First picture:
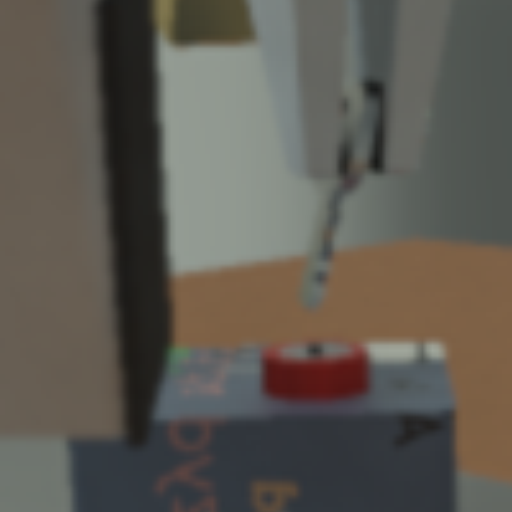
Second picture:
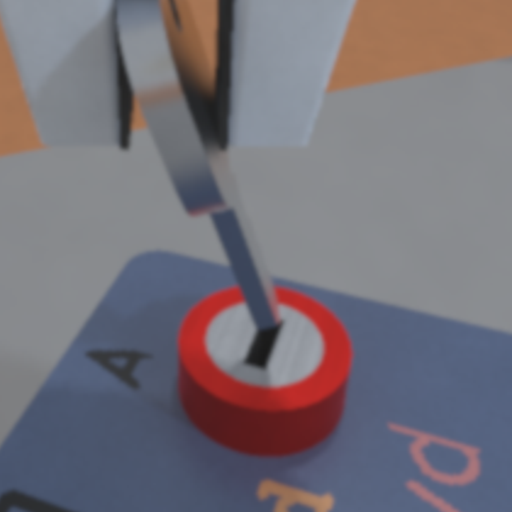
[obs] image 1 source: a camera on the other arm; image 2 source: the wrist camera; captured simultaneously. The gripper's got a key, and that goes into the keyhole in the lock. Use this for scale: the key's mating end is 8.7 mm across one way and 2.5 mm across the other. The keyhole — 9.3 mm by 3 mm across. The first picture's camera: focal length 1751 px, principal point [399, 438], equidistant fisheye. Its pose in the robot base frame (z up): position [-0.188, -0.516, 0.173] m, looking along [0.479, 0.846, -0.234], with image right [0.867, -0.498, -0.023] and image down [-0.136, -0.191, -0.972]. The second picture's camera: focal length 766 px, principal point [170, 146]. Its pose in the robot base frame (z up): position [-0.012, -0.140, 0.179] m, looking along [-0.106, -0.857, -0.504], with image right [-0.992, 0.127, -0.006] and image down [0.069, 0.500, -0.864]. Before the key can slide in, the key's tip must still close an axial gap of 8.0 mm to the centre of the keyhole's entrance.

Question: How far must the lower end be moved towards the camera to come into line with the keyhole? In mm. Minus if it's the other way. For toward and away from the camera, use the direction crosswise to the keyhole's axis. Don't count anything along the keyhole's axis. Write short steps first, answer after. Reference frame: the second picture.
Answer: The second picture: lower end at [268, 312], keyhole at [264, 341]
The first picture: lower end at [309, 308], keyhole at [315, 350]
Let g be the gap along the axis, d the offset away from the second picture's camera, and s the offset to the right in the second picture
s ≈ 0.3 mm
In the second picture it looks 3.3 mm out along the axis: 0.72 g + 0.7 d = 3.3
In the first picture it looks 8.4 mm out along the axis: 0.98 g - 0.18 d - 0.03 s = 8.4
Solving: g = 7.9 mm, d = -3.5 mm
Answer: -3.5
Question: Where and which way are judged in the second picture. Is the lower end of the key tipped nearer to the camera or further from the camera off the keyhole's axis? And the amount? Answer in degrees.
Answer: 11° further
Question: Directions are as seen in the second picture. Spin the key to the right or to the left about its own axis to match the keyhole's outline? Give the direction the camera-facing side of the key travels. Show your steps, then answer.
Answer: Across its lower end, its midline runs from [258, 315] to [279, 310]
Matched to the keyhole, that would run from [258, 312] to [278, 313]
So it's rolled about 21° to the right
Answer: left
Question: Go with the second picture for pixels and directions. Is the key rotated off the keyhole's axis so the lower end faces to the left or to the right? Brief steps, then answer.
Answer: Lower end at [268, 312]
30 mm back along its center line: [194, 118]
If it were straight, that would be at [286, 81]
The difference has a component of 86.8 px to the left
At about 10.44 px/mm, that's 86.8 / 10.44 = 8.3 mm
Its back end leans asin(8.3 / 30) = 16° that way, so its lower end points to the right
Answer: right
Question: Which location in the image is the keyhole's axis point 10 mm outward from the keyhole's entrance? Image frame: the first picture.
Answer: [313, 301]
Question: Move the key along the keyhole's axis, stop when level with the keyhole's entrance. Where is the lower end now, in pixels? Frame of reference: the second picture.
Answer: [265, 361]
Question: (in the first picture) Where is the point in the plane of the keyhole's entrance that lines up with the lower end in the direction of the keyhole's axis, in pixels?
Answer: [310, 347]
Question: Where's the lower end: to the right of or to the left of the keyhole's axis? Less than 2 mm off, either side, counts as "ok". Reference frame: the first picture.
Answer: ok
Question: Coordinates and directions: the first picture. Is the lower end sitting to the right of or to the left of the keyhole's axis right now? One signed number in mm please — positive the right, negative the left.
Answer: -0.9
